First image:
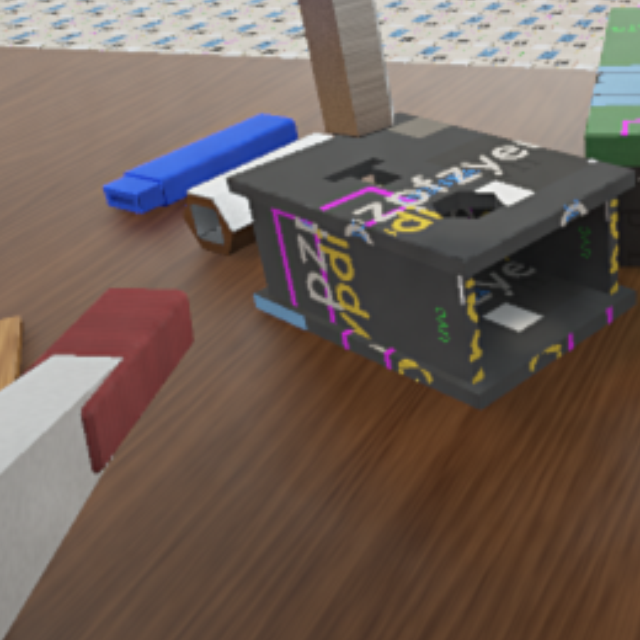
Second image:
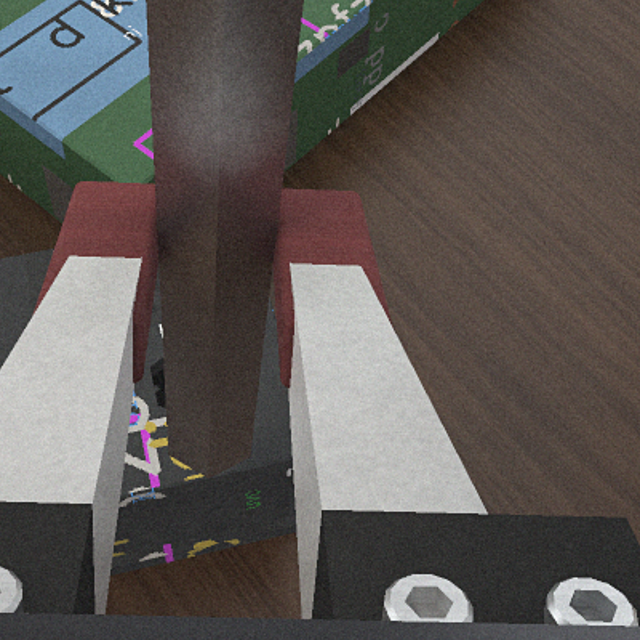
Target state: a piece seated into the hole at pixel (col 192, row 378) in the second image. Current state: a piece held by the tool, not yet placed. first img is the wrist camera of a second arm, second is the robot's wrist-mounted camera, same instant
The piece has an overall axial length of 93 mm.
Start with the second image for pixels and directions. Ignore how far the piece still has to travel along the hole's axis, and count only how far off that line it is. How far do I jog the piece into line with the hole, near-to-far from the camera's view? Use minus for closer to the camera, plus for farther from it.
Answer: +23 mm

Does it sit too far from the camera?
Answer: No.

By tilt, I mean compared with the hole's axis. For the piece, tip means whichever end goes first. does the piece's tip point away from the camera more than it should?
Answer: yes

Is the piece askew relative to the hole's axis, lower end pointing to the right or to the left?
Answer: Left

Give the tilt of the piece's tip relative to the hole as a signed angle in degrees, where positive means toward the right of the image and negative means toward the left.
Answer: -3°

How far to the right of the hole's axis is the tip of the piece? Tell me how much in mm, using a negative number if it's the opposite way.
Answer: 2

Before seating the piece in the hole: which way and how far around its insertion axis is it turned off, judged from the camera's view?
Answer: clockwise 14°

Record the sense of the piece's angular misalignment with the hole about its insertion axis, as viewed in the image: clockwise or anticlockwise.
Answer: clockwise
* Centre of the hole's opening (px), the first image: (467, 204)
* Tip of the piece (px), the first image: (361, 124)
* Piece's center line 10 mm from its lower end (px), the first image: (350, 69)
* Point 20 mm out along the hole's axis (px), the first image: (457, 106)
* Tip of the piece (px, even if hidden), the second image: (210, 436)
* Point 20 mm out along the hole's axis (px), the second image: (185, 315)
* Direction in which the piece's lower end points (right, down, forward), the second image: [-0.05, 0.54, 0.84]
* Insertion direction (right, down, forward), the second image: [0.00, 0.58, 0.81]
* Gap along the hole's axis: 23 mm
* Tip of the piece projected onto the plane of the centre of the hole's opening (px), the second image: (215, 500)
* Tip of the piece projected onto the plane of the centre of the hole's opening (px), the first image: (380, 244)
